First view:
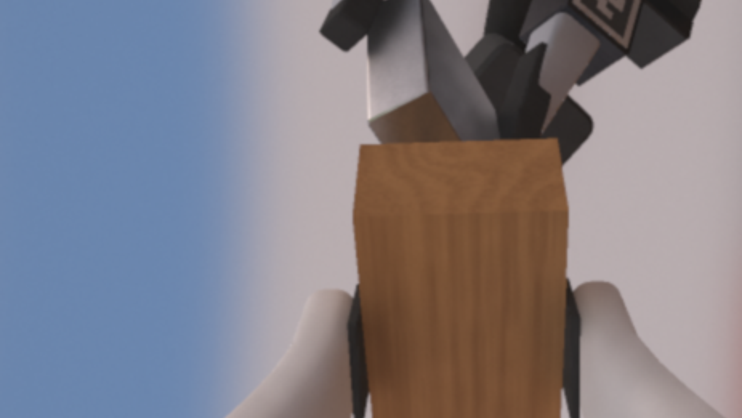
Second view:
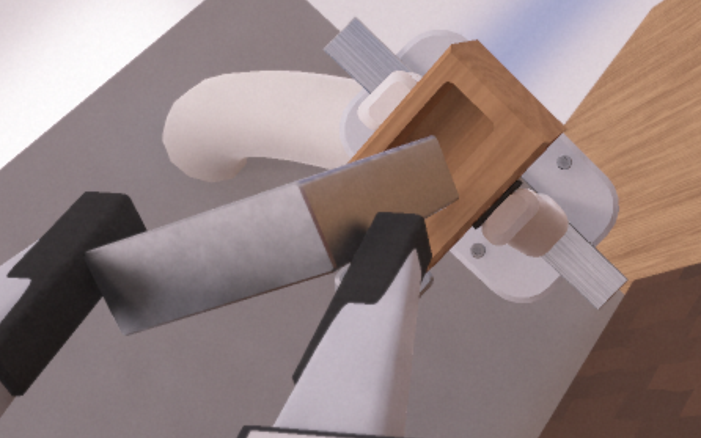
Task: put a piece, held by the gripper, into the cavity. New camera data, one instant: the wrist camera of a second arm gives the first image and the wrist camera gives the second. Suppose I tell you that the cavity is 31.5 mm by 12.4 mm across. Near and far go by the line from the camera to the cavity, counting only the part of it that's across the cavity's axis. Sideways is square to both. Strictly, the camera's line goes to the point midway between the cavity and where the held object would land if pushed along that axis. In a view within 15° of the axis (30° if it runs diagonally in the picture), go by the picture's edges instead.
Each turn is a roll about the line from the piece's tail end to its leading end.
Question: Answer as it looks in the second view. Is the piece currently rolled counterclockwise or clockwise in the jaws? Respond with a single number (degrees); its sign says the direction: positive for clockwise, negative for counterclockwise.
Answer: -21
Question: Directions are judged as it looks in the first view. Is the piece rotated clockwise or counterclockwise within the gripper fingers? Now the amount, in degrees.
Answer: clockwise, 21°
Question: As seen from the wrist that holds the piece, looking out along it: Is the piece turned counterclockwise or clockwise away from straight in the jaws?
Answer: counterclockwise
